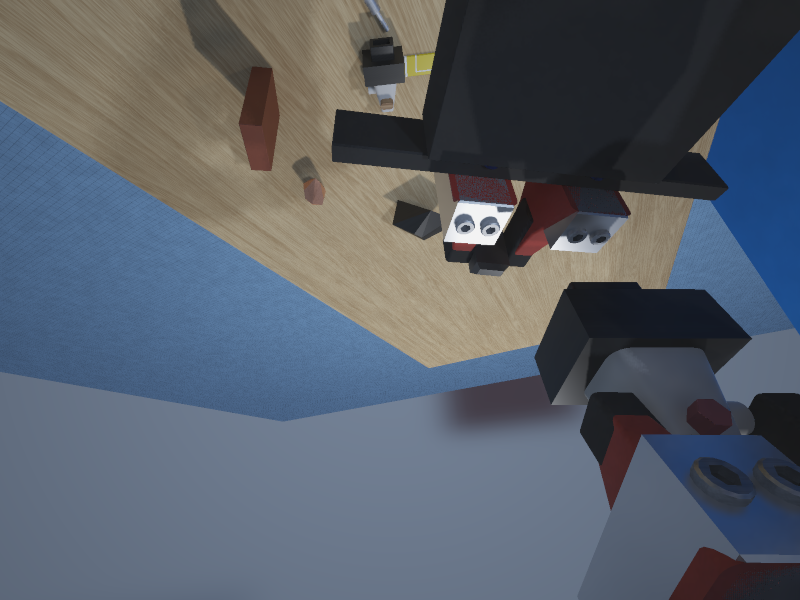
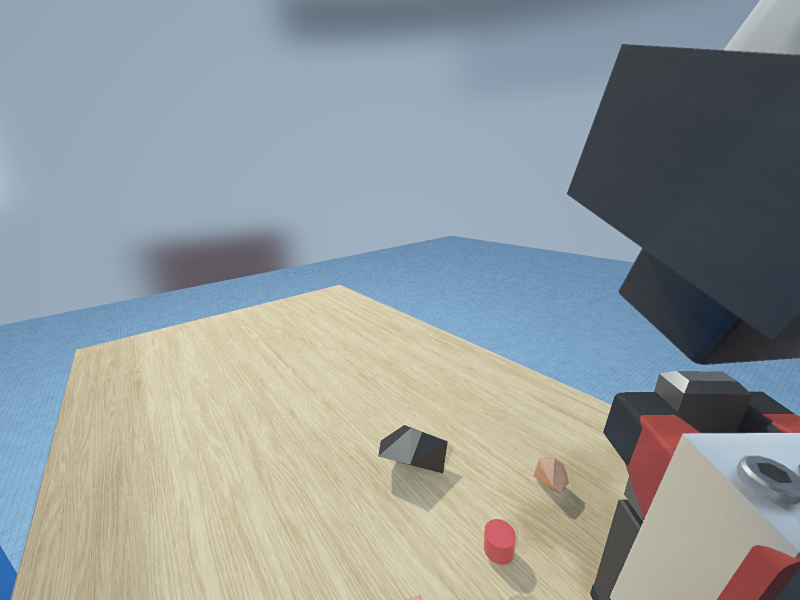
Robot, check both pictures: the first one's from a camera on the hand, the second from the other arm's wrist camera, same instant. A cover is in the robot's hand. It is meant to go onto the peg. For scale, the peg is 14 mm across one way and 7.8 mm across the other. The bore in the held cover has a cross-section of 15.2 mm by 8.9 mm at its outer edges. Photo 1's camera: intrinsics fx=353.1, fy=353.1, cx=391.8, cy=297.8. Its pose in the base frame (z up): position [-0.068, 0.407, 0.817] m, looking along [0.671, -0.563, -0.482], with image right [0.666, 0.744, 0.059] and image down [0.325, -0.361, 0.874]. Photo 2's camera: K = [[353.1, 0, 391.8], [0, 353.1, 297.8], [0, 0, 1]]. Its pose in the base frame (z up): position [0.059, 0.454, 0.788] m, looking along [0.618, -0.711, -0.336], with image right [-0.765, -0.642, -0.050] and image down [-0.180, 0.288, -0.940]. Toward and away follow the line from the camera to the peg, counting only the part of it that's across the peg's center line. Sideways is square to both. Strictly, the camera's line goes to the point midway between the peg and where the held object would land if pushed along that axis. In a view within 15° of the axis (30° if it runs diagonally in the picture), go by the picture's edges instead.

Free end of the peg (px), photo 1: (490, 272)
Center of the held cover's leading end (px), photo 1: (594, 299)
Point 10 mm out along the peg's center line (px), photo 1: (494, 294)
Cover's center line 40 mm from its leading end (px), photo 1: (661, 410)
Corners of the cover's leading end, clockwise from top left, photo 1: (569, 281), (638, 281), (617, 315), (554, 315)
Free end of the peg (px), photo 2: (706, 375)
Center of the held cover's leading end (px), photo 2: (717, 320)
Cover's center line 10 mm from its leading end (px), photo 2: (768, 259)
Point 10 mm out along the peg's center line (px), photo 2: (720, 334)
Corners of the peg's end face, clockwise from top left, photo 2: (676, 370), (722, 371), (737, 381), (689, 380)
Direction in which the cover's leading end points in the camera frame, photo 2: [-0.06, 0.80, 0.60]
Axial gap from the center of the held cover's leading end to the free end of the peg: 22.9 mm
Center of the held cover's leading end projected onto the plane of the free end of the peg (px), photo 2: (673, 450)
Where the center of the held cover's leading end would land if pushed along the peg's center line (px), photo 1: (575, 243)
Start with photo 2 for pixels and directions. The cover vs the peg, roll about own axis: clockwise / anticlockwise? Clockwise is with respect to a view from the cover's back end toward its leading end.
Anticlockwise
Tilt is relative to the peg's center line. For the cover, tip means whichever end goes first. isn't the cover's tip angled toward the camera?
no
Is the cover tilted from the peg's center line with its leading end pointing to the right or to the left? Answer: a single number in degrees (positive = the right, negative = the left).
-15
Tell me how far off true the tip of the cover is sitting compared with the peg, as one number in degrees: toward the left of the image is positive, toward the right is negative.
15°
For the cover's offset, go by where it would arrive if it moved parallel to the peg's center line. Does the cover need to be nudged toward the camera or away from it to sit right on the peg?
Away from it
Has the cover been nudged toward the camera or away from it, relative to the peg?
Toward it
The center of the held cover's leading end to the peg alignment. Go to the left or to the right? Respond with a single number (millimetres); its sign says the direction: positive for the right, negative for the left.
0.9
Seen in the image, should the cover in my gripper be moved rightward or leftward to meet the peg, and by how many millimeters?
Rightward, 0.9 mm
